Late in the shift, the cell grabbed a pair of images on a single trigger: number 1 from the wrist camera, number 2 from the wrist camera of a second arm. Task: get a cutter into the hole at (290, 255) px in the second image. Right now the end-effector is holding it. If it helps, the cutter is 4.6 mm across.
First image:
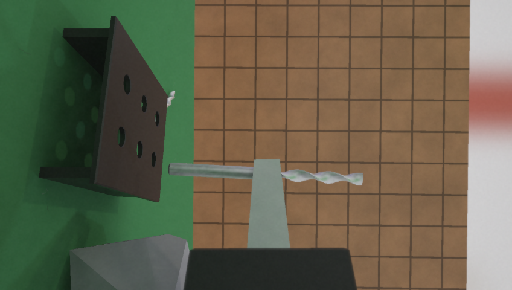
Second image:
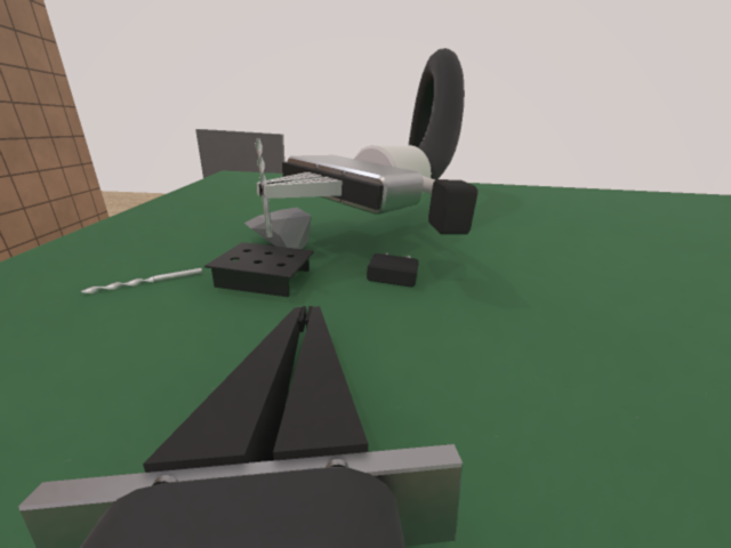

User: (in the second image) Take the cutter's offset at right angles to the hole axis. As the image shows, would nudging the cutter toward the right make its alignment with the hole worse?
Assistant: No
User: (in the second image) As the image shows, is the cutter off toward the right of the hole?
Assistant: No
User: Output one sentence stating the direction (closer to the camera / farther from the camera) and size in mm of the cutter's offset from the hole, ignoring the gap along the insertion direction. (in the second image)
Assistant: The cutter is 13.9 mm farther from the camera.
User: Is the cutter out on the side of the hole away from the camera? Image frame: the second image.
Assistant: Yes
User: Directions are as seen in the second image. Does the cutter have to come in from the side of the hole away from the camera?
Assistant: Yes
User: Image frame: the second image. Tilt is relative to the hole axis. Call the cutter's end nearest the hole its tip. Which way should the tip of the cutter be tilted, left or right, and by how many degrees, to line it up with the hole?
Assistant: Left, 3 degrees
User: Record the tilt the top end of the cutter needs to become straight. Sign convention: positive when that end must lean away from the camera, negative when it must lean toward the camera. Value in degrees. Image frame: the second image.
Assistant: -3°
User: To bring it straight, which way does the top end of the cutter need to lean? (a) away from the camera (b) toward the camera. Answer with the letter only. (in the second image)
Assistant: b
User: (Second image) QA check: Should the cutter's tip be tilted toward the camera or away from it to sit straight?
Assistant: The tip should be tilted 3° away from the camera.
